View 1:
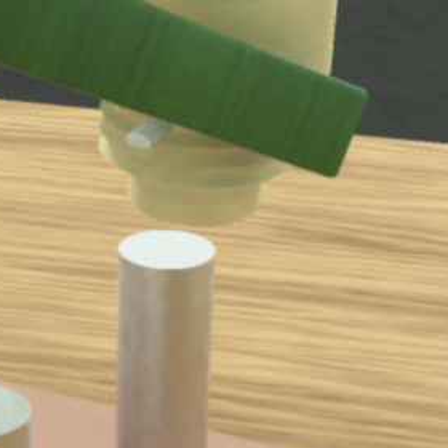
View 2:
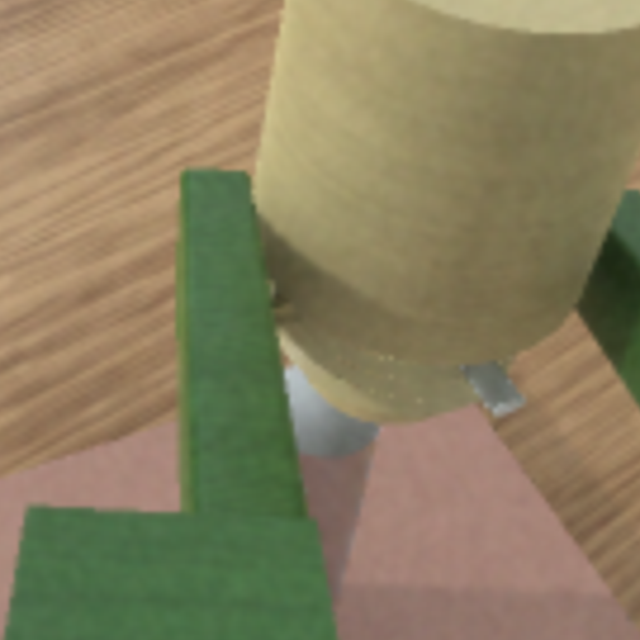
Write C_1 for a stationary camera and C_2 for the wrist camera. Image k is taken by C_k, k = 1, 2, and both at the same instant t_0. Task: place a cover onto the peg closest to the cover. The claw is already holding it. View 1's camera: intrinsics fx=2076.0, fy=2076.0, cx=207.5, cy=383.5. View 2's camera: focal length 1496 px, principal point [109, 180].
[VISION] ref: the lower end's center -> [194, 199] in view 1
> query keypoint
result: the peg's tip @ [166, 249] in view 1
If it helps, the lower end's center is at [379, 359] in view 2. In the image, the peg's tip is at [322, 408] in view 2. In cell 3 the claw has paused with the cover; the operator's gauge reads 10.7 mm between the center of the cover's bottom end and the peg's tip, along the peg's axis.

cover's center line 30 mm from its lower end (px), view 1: [205, 17]
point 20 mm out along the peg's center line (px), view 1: [170, 133]
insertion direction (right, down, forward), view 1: [-0.04, 0.89, 0.46]
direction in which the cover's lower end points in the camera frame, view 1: [-0.06, 0.88, 0.48]
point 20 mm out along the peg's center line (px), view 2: [341, 310]
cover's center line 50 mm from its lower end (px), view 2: [466, 57]
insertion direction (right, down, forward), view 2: [-0.02, 0.72, 0.70]
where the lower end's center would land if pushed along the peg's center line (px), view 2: [368, 409]
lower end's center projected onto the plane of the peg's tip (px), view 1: [191, 261]
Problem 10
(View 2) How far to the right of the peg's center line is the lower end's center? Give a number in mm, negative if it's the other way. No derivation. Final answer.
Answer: +5.8
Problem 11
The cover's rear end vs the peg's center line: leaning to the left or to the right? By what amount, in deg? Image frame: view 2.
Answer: right, 2°
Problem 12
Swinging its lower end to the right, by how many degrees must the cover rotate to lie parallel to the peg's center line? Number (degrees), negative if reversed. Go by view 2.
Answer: +2
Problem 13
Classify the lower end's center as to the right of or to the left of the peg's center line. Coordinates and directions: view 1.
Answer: right
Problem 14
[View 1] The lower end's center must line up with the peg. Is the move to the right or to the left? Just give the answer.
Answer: left
